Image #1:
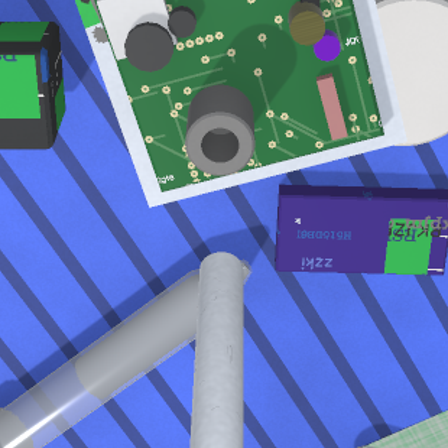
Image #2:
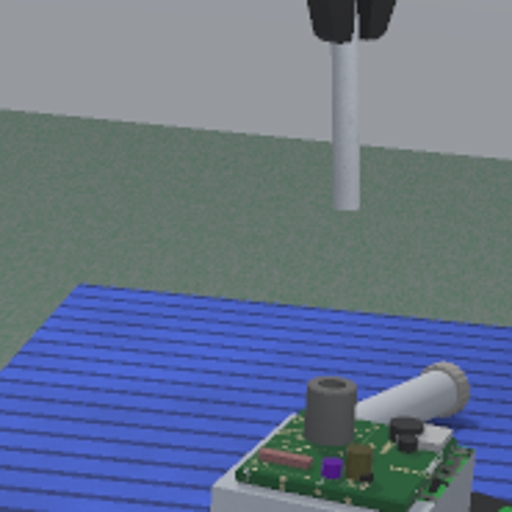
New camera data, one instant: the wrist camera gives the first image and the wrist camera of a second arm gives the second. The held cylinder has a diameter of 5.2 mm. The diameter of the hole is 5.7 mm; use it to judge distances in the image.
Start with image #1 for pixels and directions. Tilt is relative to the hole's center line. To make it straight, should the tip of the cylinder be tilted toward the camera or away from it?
The tip should be tilted 7° away from the camera.
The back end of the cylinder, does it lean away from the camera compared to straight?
Yes
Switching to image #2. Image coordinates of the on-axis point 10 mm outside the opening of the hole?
(336, 338)
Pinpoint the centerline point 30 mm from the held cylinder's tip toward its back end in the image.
(344, 54)
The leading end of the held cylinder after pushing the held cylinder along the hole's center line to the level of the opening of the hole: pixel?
(333, 385)
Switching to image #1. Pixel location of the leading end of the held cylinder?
(221, 269)
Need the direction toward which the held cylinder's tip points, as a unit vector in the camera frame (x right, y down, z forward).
[0.00, -0.56, 0.83]
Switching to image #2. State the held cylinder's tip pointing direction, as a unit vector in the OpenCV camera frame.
[0.00, 0.96, 0.28]
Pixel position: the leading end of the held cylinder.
(346, 208)
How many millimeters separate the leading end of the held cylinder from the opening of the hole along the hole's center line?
38 mm
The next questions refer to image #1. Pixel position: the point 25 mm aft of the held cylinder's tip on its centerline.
(217, 420)
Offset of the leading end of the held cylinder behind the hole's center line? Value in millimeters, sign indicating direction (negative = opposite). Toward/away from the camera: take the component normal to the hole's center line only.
-1
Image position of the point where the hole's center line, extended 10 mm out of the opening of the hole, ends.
(219, 174)
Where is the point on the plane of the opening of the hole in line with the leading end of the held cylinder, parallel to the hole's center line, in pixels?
(223, 142)
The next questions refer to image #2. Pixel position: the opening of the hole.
(332, 384)
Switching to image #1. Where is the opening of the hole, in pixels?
(220, 145)
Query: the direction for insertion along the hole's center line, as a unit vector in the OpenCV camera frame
[-0.02, -0.46, 0.89]
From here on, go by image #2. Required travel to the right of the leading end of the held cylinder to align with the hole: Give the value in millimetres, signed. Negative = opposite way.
0
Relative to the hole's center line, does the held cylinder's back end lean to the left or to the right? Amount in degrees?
Left, 5°
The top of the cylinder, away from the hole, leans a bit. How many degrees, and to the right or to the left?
5° to the left
